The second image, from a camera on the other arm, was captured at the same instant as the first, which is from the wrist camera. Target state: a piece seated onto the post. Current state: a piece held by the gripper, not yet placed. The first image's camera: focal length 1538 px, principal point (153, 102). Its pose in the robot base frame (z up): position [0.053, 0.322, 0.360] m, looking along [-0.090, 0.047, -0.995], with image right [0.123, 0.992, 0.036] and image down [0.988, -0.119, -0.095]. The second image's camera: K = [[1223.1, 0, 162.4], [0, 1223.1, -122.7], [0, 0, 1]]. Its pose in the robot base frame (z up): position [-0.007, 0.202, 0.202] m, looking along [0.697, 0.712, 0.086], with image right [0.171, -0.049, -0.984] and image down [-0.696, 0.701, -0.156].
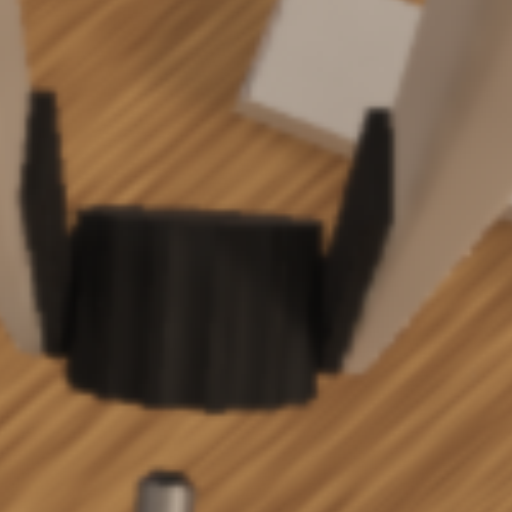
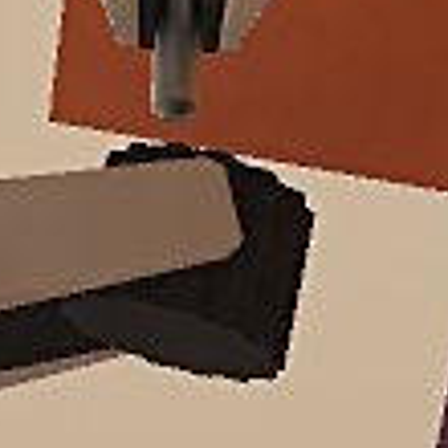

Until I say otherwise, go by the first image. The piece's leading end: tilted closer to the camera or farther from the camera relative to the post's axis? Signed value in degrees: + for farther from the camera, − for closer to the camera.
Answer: 12

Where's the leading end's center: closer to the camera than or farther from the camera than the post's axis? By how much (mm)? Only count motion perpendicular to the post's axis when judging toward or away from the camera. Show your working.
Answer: The first image: leading end at (190, 389), post at (168, 470)
The second image: leading end at (207, 191), post at (174, 118)
Let g be the gap along the axis, d the offset away from the first image's camera, and s the offset to the right in the first image
s ≈ 1.3 mm
In the first image it looks 8.1 mm out along the axis: 1.0 g + 0.01 d = 8.1
In the second image it looks 4.5 mm across the axis (right is positive): 1.0 d - 0.06 s = 4.5
Solving: g = 8.1 mm, d = 4.6 mm
Answer: farther, 4.6 mm
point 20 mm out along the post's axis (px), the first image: (190, 265)
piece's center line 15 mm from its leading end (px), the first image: (198, 240)
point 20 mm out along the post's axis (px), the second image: (164, 289)
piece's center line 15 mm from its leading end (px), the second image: (175, 317)
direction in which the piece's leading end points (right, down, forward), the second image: [0.26, -0.79, 0.55]
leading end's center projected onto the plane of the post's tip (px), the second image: (210, 125)
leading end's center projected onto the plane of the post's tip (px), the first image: (181, 471)
